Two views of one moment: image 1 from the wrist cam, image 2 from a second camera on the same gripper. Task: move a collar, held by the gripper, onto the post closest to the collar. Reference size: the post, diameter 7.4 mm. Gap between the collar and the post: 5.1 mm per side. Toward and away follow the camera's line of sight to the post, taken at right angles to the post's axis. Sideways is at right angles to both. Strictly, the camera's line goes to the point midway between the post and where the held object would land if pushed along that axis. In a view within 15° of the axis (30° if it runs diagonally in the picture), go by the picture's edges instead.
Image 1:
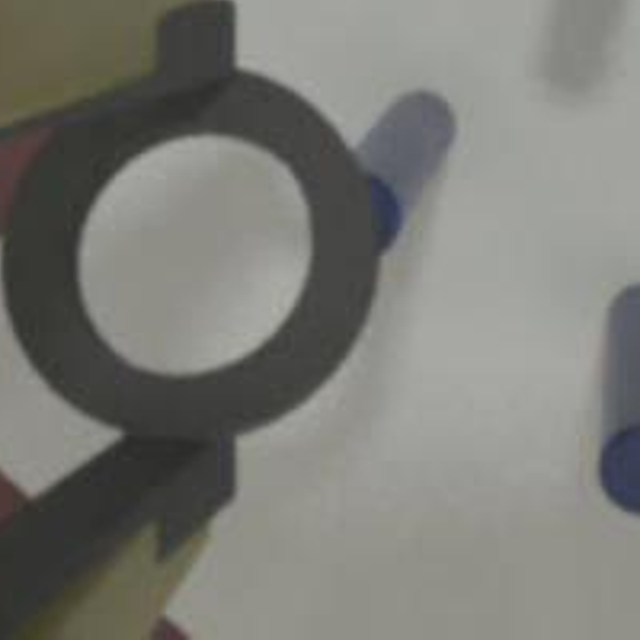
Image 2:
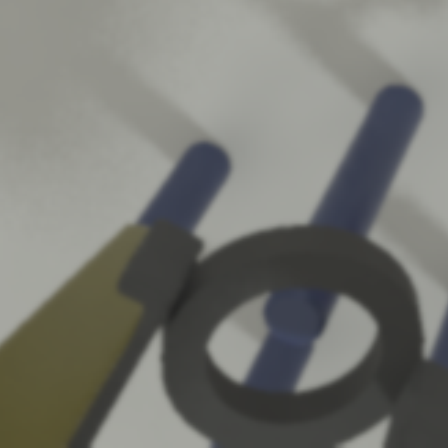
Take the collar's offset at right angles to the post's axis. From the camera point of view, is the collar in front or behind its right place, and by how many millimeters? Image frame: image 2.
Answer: In front, 9.3 mm
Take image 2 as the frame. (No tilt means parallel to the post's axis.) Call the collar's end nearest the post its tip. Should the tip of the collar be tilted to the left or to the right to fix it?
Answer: The tip should be tilted to the right.
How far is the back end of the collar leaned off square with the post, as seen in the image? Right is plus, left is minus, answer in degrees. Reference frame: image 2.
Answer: 21°
